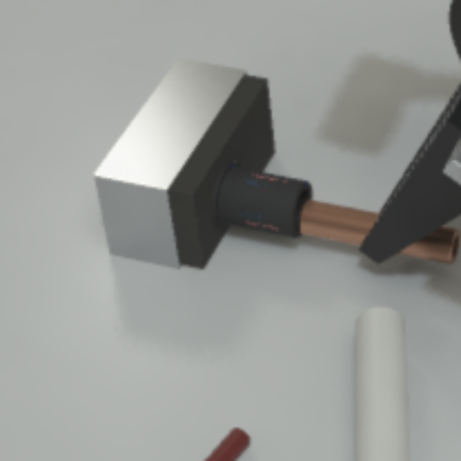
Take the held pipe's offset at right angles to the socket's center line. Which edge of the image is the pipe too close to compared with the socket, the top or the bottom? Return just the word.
bottom
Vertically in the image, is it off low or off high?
Low
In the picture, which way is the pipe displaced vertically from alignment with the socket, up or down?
Down
